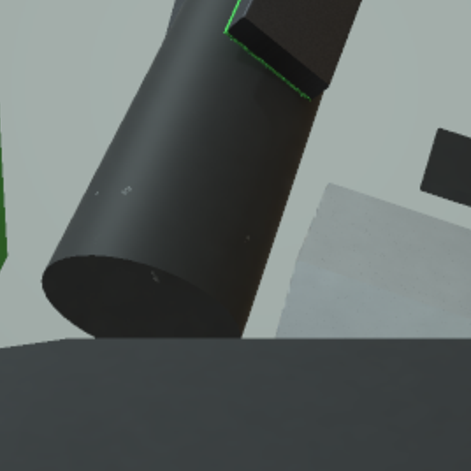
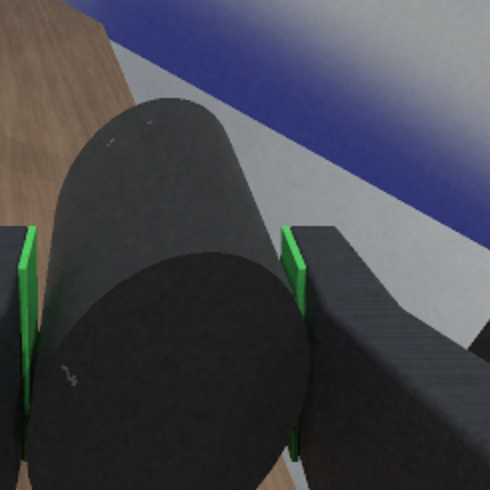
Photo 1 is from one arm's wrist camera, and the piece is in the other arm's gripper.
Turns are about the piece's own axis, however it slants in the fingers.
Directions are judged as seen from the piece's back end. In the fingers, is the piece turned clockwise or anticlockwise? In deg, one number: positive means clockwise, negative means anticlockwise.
31
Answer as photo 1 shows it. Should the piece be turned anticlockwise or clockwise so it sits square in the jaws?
Clockwise
